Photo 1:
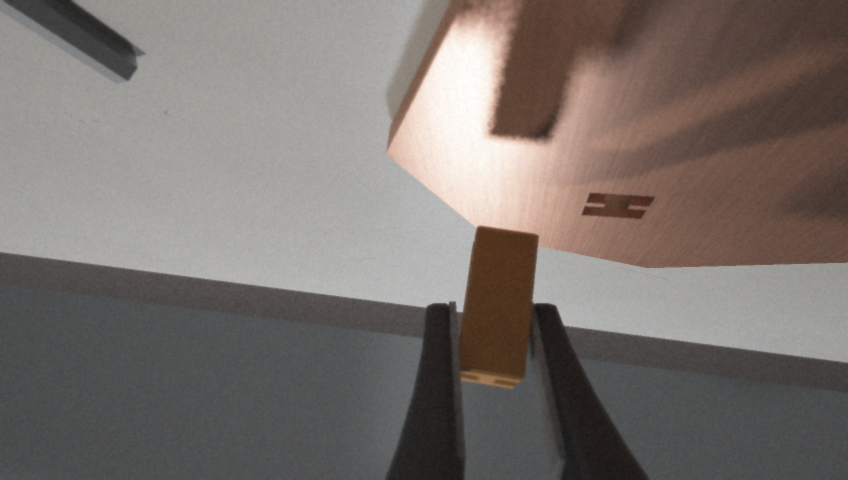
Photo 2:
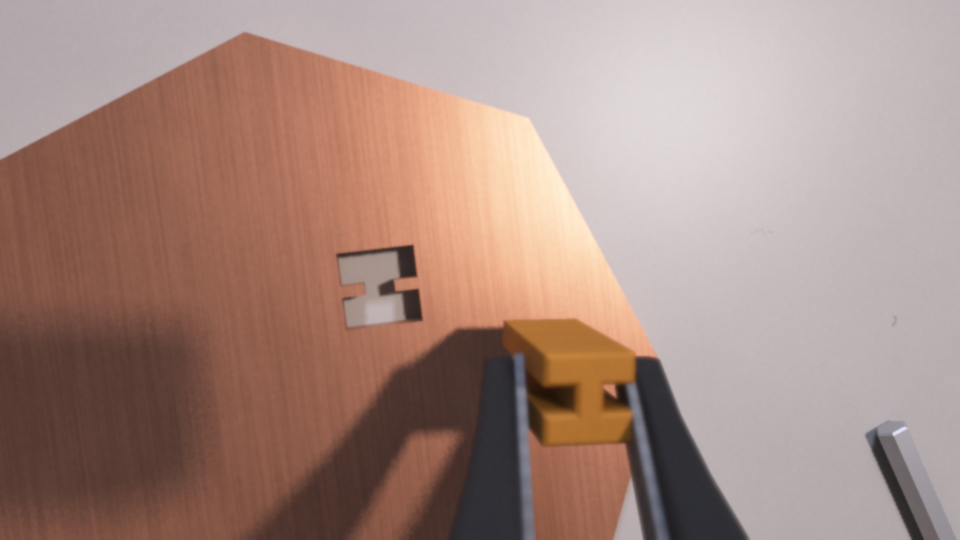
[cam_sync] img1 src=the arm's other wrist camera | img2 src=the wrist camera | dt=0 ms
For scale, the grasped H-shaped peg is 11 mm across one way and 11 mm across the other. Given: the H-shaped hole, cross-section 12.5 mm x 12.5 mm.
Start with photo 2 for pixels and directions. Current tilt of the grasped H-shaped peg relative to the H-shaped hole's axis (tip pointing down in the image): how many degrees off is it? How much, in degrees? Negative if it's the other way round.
-4
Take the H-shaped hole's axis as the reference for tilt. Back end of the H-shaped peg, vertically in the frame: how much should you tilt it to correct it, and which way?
4°, up
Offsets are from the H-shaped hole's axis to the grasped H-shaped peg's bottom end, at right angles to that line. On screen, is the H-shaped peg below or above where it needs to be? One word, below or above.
below
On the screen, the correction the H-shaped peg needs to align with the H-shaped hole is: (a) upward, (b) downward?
(a) upward
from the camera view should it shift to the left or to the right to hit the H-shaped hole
to the left
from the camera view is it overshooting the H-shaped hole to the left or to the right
to the right
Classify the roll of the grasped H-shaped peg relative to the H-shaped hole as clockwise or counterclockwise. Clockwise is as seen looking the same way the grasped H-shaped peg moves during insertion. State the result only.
Clockwise
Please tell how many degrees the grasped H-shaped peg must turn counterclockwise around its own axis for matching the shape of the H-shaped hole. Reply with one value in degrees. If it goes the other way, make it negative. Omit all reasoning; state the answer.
7
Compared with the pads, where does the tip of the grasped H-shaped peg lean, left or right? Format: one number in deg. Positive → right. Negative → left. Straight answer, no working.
-9
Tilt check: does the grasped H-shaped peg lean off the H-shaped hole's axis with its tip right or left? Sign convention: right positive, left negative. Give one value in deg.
-3
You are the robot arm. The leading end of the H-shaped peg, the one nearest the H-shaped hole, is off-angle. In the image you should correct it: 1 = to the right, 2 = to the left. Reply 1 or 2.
1
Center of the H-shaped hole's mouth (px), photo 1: (616, 206)
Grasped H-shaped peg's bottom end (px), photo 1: (504, 239)
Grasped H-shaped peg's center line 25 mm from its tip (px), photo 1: (487, 374)
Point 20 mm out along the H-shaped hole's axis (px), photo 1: (614, 301)
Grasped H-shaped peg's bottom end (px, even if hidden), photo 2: (538, 355)
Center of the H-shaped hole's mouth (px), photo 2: (379, 287)
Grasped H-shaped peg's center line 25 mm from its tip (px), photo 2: (588, 398)
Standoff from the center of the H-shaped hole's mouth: 0.013 m
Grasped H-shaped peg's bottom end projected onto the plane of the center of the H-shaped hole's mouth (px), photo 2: (523, 344)
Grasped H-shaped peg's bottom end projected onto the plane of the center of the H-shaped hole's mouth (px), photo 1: (509, 175)
